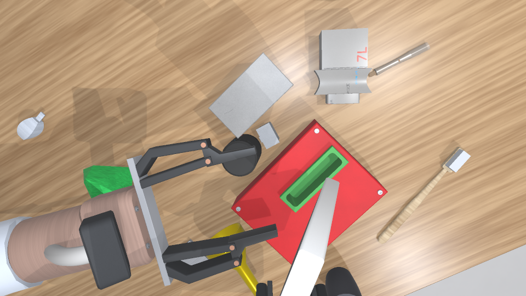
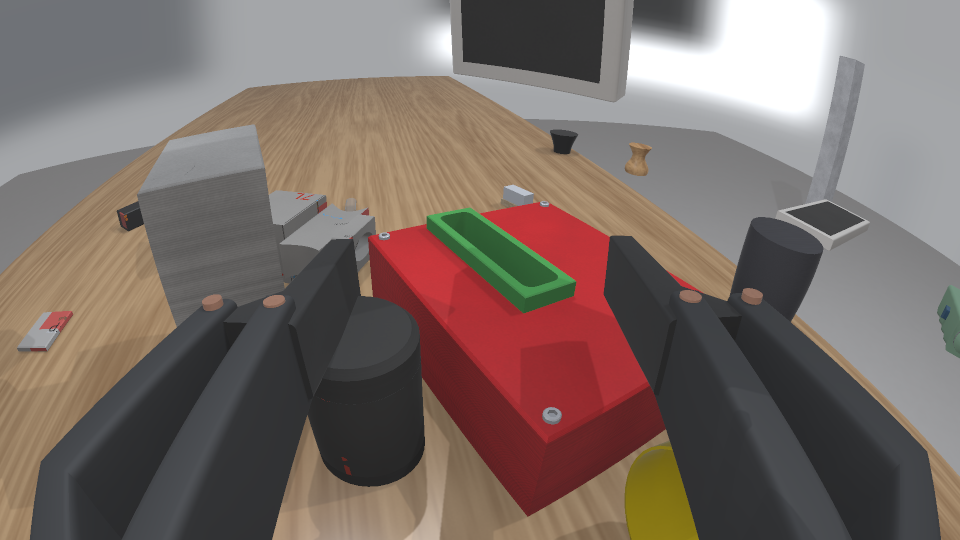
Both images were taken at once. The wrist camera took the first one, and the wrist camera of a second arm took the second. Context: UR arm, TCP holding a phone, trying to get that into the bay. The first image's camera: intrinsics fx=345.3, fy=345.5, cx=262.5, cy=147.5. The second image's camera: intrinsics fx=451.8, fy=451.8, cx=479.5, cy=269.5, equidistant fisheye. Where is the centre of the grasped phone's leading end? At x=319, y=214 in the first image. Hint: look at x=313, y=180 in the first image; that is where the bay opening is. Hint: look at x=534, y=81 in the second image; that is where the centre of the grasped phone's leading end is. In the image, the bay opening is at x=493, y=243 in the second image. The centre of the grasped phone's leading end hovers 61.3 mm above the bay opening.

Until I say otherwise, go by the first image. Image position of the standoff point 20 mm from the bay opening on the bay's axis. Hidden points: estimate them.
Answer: x=314, y=186

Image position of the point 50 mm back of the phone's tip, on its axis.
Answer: x=311, y=239

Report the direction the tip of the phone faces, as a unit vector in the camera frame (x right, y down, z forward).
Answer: [0.26, -0.14, 0.96]

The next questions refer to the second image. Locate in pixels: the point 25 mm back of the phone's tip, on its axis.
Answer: x=535, y=7

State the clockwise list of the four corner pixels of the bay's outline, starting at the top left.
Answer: x=437, y=216, x=467, y=210, x=562, y=278, x=527, y=289

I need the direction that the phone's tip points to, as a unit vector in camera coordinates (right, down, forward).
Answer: [0.02, 0.77, 0.63]

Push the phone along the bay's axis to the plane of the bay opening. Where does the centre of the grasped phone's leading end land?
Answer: x=519, y=246

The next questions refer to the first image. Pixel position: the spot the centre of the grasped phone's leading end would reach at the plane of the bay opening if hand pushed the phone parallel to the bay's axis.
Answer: x=314, y=190

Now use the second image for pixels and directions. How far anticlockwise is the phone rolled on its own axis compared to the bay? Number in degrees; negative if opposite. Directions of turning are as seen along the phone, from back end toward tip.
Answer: +24

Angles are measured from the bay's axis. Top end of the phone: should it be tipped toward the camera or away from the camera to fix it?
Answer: away

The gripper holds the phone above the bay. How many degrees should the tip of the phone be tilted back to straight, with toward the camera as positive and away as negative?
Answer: +10°

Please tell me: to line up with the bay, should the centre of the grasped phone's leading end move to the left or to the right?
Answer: Left

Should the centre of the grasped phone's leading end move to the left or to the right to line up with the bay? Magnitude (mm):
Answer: Left, 10 mm

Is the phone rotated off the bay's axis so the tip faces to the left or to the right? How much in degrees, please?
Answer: Right, 3 degrees

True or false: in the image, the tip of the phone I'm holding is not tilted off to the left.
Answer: True

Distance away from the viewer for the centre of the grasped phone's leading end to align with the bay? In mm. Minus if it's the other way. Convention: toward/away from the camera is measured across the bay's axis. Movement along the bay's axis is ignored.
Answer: +1

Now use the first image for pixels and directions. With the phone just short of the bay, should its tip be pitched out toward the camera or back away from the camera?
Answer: Out toward the camera

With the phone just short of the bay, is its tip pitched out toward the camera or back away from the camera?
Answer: Back away from the camera
